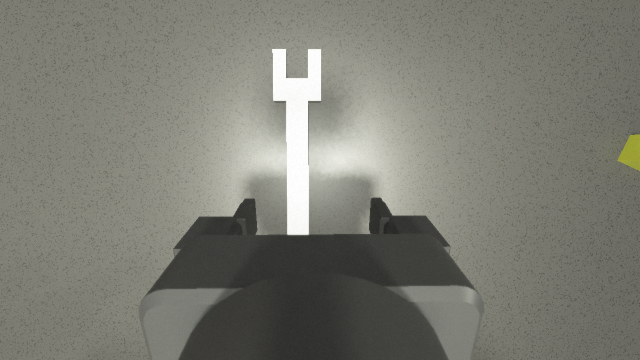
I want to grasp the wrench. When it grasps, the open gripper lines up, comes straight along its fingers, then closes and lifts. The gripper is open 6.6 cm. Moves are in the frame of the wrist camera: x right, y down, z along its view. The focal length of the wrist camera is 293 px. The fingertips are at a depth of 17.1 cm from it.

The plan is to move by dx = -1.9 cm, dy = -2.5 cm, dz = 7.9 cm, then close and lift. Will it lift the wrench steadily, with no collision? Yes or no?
No

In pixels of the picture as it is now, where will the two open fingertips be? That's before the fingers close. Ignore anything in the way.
[254, 173] and [332, 173]

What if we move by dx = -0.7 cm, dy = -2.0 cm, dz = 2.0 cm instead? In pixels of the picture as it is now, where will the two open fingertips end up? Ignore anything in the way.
[253, 180] and [354, 179]

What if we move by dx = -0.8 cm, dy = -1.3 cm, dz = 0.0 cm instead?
[243, 192] and [356, 192]

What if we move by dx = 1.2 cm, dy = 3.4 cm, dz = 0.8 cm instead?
[279, 269] and [387, 268]

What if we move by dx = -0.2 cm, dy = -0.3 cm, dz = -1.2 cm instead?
[247, 212] and [369, 211]
